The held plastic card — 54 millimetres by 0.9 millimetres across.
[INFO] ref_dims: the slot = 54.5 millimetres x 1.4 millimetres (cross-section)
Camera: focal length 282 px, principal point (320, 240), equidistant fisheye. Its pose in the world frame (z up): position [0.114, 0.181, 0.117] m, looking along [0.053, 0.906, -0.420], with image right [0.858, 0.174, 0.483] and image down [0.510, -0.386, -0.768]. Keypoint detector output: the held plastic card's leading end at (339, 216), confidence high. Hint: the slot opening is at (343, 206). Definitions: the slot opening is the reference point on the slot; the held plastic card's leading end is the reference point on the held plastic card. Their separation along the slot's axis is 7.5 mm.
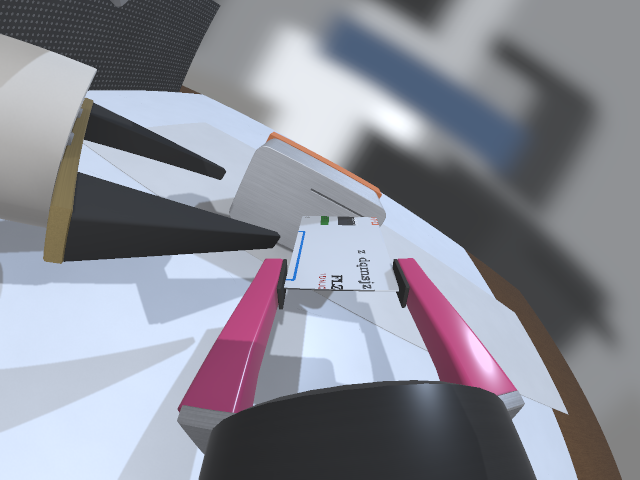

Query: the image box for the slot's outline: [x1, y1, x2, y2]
[311, 189, 373, 223]
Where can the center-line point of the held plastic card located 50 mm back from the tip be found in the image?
(340, 251)
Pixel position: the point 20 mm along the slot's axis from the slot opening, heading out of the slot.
(344, 217)
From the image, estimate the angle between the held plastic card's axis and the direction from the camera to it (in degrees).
23°
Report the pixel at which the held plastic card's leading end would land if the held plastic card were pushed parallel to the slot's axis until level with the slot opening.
(339, 213)
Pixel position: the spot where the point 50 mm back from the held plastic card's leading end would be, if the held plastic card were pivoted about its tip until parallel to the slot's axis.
(343, 251)
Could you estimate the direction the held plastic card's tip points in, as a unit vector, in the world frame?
[-0.15, 0.99, 0.01]
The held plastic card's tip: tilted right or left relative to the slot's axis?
Right
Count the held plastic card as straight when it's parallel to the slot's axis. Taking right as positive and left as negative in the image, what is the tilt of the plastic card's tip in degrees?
2°
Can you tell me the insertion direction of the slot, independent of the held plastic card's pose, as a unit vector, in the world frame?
[-0.18, 0.98, 0.00]
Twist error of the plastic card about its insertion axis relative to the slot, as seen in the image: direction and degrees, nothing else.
counterclockwise 29°
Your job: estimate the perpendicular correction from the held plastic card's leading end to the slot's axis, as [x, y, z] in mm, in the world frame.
[0.1, 0.0, 5.9]
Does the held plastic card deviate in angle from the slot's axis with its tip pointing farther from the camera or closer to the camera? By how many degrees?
Farther, 1°
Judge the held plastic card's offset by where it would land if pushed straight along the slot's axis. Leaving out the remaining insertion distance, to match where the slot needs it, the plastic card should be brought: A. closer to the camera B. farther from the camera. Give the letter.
A
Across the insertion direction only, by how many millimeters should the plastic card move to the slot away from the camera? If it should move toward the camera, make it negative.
-5 mm
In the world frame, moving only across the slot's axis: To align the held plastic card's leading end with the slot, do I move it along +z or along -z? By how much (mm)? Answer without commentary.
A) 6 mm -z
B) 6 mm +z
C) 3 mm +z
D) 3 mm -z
B
